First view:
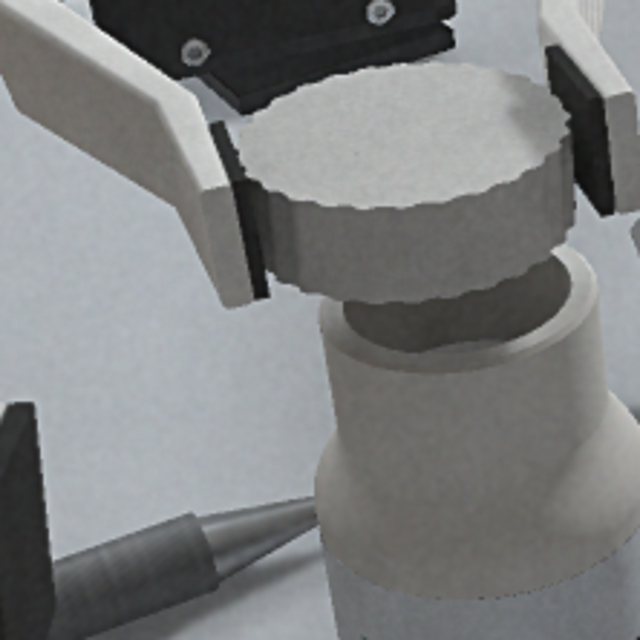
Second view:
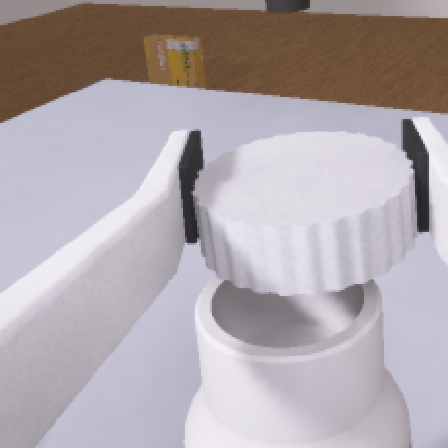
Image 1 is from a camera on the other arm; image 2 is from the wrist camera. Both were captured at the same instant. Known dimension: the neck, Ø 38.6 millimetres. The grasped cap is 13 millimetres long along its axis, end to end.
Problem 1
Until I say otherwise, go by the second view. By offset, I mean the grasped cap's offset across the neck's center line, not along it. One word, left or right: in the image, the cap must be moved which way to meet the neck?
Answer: left

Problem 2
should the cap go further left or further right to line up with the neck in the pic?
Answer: further left

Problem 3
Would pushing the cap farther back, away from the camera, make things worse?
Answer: Yes

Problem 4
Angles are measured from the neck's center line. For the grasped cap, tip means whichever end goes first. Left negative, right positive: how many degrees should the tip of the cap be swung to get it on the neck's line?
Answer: -2°
